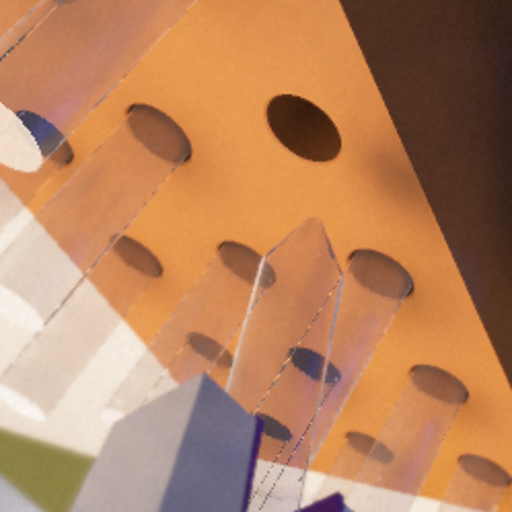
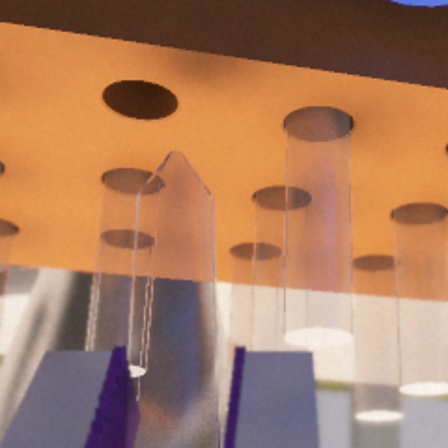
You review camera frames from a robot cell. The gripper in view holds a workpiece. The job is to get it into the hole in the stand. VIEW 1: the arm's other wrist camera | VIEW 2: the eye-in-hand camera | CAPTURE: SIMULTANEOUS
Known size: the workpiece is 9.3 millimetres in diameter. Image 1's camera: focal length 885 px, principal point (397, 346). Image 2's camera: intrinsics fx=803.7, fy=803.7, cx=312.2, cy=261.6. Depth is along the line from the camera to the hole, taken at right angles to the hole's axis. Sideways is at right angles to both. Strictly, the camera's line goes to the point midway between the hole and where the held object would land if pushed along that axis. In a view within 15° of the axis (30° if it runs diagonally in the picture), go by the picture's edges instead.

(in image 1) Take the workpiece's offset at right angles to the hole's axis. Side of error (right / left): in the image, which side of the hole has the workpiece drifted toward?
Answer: Right
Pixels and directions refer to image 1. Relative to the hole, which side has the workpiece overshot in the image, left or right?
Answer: Right
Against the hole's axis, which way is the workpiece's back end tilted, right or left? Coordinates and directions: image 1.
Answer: Right
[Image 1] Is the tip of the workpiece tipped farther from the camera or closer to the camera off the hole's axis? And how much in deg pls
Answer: 15° farther
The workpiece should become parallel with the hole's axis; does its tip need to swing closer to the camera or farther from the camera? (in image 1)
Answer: Closer
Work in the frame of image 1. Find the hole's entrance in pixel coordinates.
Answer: (302, 131)
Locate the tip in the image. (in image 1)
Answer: (313, 224)
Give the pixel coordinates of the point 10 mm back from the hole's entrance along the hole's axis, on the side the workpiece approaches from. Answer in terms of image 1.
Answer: (261, 186)
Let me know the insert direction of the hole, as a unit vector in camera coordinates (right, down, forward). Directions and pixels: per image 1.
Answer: [0.42, -0.76, 0.50]
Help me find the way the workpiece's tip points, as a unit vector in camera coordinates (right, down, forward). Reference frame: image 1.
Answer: [0.10, -0.76, 0.64]
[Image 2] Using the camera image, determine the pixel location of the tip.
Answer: (176, 157)
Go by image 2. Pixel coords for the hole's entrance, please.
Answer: (140, 102)
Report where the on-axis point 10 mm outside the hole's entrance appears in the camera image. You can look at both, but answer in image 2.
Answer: (134, 166)
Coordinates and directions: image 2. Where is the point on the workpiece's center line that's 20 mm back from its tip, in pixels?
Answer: (174, 276)
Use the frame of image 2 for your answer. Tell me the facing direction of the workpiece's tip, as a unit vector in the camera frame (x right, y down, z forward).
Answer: [-0.10, -0.75, 0.65]
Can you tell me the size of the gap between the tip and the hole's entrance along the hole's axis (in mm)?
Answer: 11
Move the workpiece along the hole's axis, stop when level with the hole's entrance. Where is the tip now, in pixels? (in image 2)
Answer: (181, 86)
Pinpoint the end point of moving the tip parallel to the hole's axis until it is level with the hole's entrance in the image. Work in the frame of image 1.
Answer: (354, 163)
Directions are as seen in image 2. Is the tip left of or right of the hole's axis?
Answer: Right
